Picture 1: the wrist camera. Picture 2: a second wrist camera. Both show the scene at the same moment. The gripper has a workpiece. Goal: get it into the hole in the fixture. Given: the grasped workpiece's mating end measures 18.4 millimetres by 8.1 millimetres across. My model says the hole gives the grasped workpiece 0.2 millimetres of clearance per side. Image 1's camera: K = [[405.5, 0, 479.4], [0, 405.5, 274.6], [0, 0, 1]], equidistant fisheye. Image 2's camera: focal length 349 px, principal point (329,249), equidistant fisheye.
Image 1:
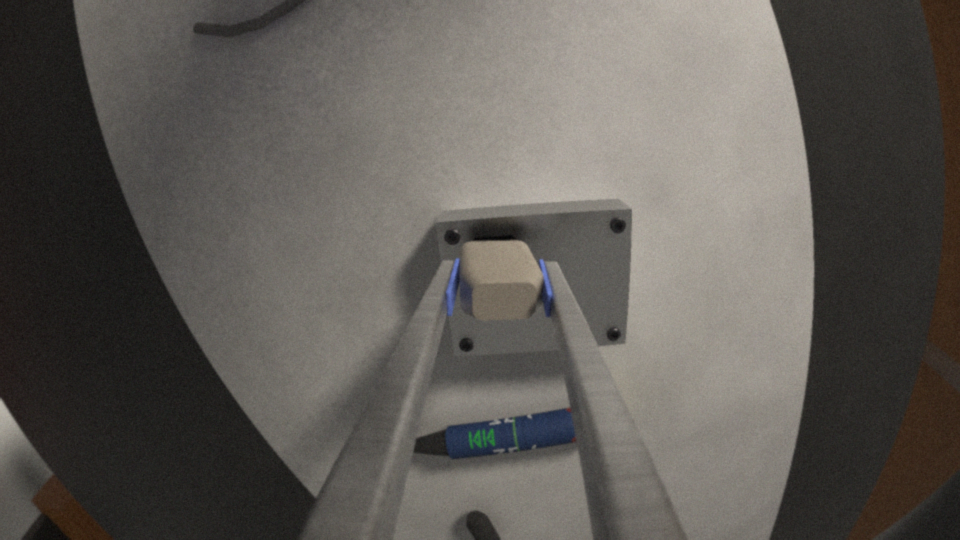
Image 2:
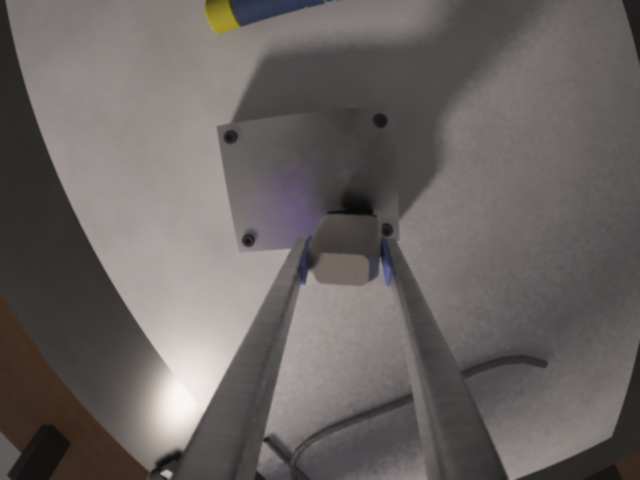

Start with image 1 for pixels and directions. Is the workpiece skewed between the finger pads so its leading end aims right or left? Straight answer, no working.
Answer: left
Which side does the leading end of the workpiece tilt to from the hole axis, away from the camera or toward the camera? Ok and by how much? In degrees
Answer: 1° away
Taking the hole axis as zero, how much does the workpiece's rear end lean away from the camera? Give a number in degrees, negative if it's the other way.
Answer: -1
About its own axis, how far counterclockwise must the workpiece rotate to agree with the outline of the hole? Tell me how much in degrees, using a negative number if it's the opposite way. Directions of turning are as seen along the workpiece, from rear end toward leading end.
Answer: 5
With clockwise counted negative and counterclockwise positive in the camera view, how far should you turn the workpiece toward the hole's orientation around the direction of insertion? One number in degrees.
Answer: +5°
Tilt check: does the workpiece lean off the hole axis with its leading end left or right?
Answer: left
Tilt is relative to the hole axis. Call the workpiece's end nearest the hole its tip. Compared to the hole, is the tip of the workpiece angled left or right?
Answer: Left.
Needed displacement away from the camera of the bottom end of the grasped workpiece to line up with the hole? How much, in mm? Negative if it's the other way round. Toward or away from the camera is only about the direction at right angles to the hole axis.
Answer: 0.0
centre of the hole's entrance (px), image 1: (494,247)
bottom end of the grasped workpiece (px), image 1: (491,251)
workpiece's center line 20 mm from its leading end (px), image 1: (497,272)
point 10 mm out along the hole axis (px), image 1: (493,257)
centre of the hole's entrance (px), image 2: (350,219)
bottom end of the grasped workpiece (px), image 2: (353,223)
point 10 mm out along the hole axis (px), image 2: (351,227)
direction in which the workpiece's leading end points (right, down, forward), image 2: [0.15, -0.41, 0.90]
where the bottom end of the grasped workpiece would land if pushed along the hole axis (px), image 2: (353,219)
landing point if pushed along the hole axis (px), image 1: (491,247)
